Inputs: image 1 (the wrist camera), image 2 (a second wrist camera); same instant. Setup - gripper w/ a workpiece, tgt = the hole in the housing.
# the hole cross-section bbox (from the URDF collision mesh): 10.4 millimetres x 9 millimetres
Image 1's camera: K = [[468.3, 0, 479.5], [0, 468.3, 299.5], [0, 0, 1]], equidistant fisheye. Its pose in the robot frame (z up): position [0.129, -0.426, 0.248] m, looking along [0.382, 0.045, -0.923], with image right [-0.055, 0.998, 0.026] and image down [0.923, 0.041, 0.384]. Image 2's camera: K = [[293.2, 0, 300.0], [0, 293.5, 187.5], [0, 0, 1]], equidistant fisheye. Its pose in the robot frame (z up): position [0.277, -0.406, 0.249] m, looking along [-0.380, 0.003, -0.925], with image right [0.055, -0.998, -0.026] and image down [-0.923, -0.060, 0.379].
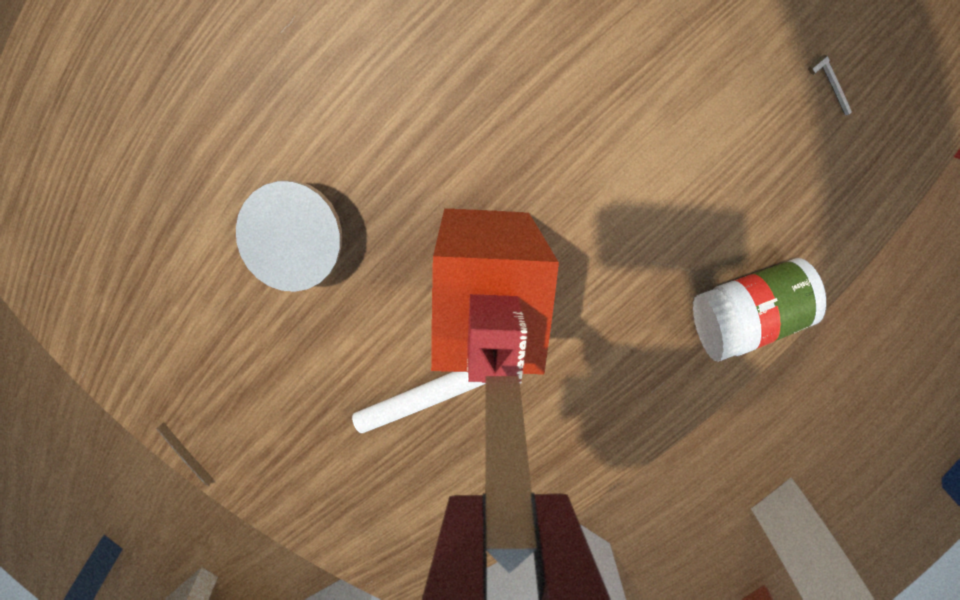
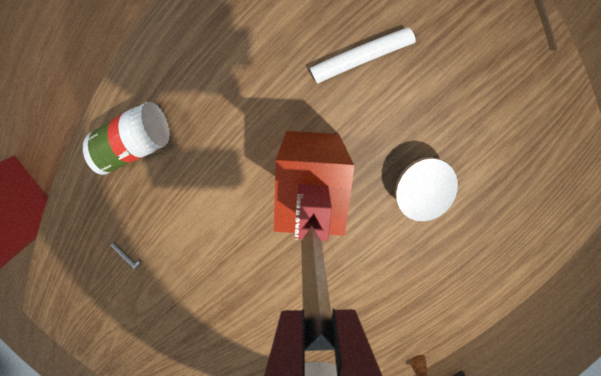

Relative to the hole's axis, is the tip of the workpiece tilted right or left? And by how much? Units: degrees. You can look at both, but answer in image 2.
2° left
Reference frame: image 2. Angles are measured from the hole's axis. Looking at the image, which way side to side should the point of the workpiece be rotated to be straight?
Right
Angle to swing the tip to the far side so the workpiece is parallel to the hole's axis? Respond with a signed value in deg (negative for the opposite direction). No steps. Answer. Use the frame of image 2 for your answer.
0
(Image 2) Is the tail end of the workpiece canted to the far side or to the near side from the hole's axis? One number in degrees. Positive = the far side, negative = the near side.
0
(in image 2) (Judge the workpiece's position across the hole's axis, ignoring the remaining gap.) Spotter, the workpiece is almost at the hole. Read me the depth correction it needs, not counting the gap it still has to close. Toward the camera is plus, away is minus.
-1.4 mm
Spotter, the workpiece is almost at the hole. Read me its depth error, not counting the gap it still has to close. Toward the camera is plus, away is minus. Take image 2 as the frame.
+1.4 mm
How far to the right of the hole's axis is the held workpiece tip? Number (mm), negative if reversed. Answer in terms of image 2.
-0.8
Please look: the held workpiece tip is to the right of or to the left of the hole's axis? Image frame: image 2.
left
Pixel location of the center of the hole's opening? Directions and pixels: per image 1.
x=496, y=358
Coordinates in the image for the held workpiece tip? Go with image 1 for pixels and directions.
x=502, y=384
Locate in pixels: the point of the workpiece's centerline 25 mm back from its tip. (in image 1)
x=504, y=436
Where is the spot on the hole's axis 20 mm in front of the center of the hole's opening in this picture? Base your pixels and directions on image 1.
x=500, y=392
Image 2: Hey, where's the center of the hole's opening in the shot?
x=312, y=224
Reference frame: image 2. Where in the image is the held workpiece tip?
x=311, y=235
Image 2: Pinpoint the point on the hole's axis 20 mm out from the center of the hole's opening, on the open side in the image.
x=313, y=245
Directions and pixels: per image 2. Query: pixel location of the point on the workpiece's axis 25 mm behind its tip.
x=314, y=268
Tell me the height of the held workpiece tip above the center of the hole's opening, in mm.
13.5
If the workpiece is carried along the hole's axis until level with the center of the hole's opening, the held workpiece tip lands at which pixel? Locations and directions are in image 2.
x=311, y=222
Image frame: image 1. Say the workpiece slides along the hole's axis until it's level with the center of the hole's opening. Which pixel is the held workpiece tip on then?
x=499, y=361
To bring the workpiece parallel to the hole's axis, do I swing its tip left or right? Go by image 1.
left
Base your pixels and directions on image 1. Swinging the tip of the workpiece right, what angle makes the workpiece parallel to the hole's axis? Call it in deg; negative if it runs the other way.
-2
